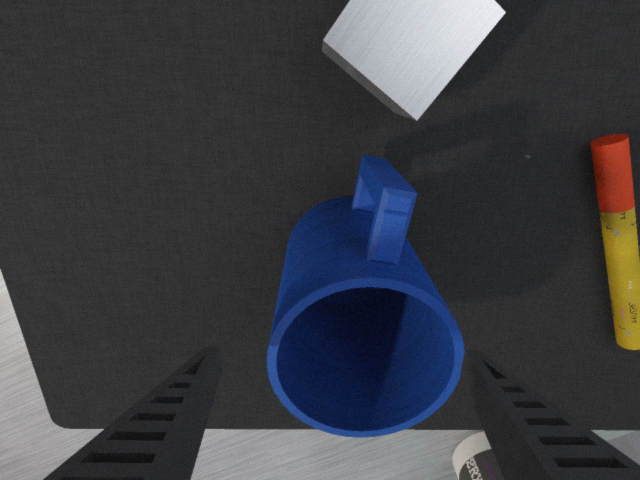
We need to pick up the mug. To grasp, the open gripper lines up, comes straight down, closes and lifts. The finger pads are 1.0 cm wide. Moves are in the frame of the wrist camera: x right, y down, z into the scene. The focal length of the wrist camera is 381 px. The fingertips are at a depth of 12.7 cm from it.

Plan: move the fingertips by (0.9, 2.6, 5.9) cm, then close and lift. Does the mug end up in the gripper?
No

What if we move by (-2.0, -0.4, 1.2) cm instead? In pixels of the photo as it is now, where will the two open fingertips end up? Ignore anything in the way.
(174, 339) and (396, 342)

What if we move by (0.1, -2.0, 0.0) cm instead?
(222, 299) and (464, 303)

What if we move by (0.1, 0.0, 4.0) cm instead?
(245, 330) and (430, 333)
